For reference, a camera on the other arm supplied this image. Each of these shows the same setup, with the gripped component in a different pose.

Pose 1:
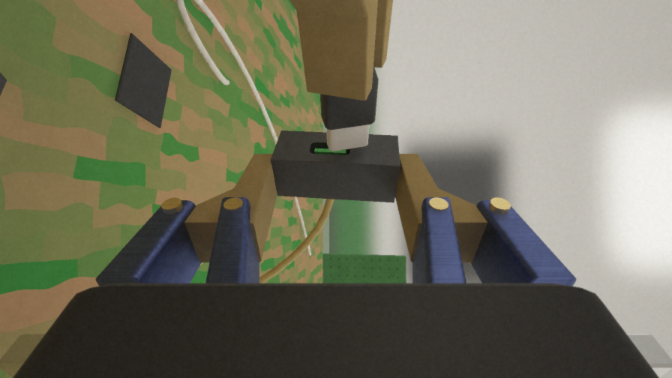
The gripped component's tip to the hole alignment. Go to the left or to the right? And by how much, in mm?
Left, 5.4 mm

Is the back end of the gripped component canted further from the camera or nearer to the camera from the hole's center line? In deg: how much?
0°

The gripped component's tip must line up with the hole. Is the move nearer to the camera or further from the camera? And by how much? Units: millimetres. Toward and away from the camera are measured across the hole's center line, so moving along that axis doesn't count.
Further, 0.4 mm

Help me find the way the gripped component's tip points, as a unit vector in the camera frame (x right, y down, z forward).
[0.01, 0.71, 0.71]

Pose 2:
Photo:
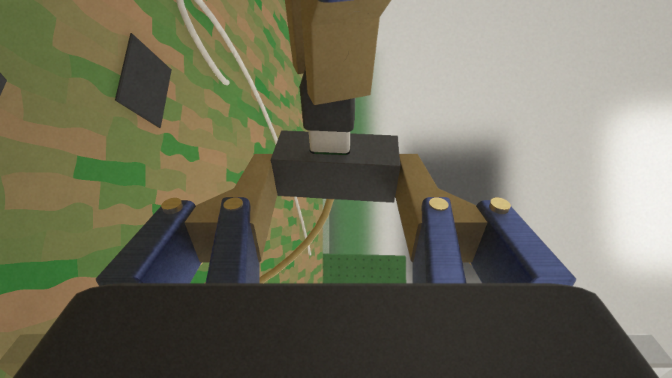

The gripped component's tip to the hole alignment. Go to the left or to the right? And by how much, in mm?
0.0 mm

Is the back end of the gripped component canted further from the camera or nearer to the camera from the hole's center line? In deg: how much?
Further, 1°

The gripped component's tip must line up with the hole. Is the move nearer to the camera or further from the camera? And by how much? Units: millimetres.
0.0 mm

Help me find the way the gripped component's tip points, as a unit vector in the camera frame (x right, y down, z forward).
[0.01, 0.72, 0.70]

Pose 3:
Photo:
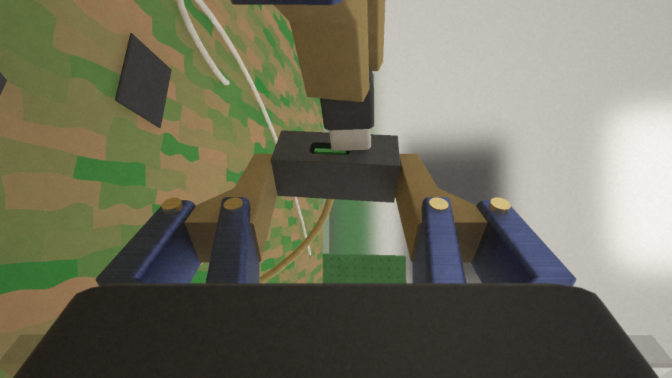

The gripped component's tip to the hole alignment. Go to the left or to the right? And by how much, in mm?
Left, 6.6 mm

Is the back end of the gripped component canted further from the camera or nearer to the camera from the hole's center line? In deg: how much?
Nearer, 1°

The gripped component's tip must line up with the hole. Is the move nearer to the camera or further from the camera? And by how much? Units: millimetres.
Nearer, 0.9 mm

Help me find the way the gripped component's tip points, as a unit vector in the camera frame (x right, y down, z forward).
[0.09, 0.70, 0.71]

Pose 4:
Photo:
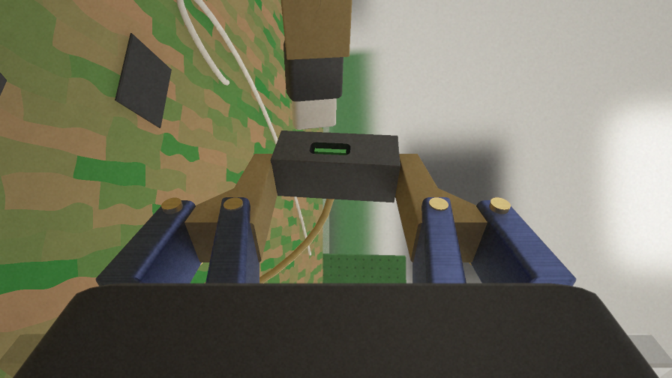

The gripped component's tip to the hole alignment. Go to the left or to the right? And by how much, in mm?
Right, 4.5 mm

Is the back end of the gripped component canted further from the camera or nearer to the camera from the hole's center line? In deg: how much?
Further, 11°

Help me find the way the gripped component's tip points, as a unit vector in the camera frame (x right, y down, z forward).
[-0.03, 0.83, 0.56]

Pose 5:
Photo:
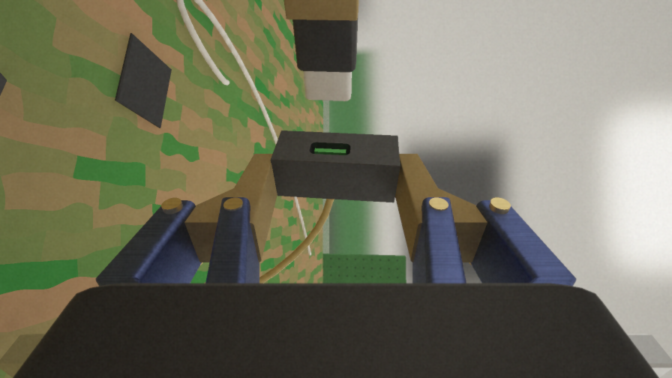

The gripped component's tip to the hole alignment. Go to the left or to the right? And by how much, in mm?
0.0 mm

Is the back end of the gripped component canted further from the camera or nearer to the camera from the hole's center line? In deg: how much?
0°

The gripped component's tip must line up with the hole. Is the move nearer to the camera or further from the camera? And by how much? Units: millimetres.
0.0 mm

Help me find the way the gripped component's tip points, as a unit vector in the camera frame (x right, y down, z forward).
[0.01, 0.71, 0.71]

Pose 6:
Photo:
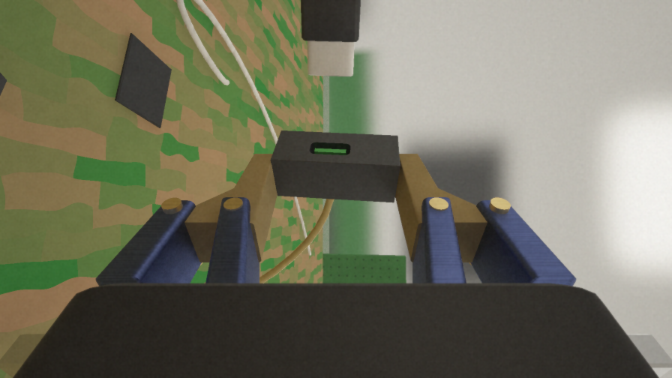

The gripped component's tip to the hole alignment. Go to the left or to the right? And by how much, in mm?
Left, 0.8 mm

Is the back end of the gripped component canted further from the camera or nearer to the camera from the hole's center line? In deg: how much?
Further, 15°

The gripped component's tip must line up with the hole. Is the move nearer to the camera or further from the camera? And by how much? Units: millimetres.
Nearer, 4.5 mm

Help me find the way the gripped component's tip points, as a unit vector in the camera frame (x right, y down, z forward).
[-0.02, 0.87, 0.49]

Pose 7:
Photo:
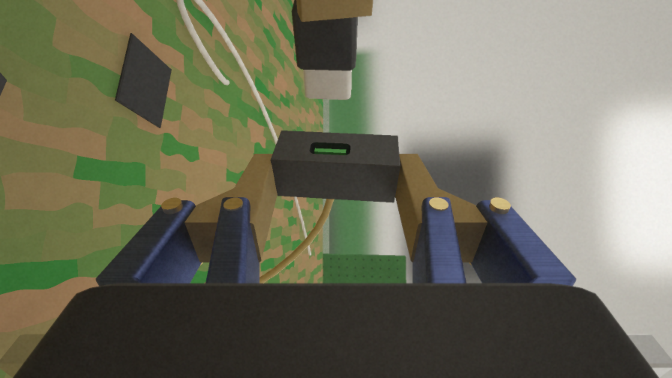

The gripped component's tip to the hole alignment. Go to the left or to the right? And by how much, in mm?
0.0 mm

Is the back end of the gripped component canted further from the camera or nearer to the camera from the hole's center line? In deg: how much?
0°

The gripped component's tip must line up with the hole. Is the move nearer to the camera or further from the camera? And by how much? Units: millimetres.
0.0 mm

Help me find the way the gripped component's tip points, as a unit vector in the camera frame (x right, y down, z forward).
[0.01, 0.71, 0.70]

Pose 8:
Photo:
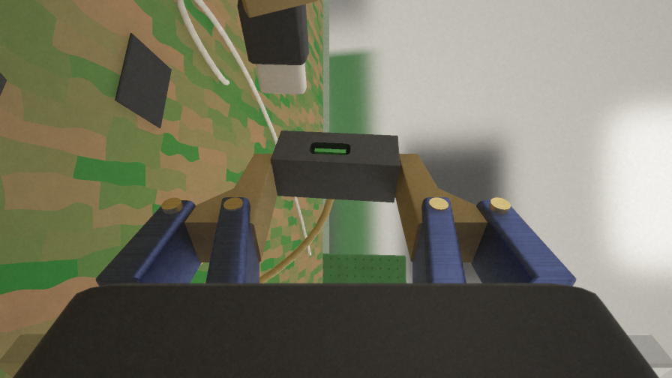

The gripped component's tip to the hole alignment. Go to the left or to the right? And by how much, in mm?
Right, 12.1 mm

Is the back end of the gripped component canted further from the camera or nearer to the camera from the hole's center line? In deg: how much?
0°

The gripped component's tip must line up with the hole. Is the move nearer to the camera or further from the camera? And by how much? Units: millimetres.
Nearer, 3.0 mm

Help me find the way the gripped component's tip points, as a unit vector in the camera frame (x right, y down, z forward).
[0.01, 0.71, 0.71]
